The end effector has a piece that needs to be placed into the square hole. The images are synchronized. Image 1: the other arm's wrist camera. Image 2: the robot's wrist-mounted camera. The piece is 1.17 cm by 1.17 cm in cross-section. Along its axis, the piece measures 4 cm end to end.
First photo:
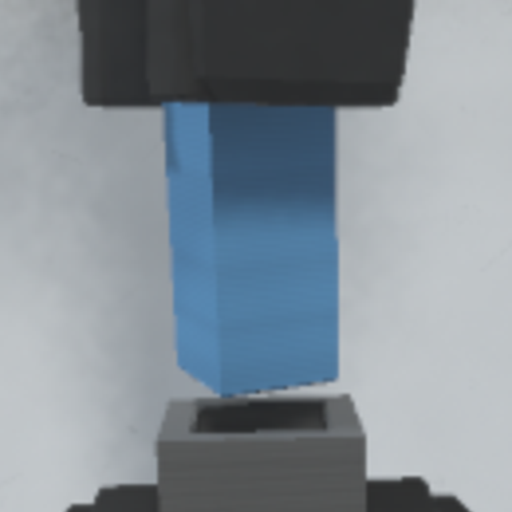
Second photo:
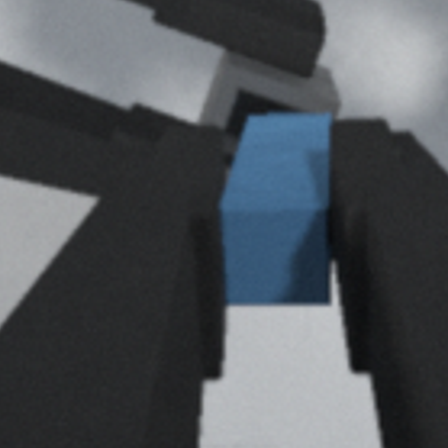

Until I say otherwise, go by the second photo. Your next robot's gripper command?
Swing the piece's tail end 4.6° right and 2.3° away from the camera, pivoting on its tip. Turn it 22.6° clockwise, as seen from its tail end. Move the piece 0.38 cm left and 0.14 cm toward the camera. Then slide it straight in.
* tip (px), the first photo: [255, 375]
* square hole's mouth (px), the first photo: [260, 416]
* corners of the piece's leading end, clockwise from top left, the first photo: [177, 369], [286, 354], [338, 382], [221, 399]
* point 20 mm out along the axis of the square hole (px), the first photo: [254, 192]
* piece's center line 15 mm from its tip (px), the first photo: [250, 214]
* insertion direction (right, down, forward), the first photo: [0.02, 0.95, 0.31]
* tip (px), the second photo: [291, 152]
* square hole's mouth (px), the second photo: [263, 139]
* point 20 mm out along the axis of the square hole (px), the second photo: [266, 186]
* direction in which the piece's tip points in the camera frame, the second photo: [0.06, -0.27, 0.96]
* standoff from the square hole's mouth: 0.31 cm
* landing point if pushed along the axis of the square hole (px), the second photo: [290, 146]
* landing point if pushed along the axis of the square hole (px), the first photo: [256, 407]

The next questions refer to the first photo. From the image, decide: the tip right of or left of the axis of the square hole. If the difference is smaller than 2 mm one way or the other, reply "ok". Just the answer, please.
ok
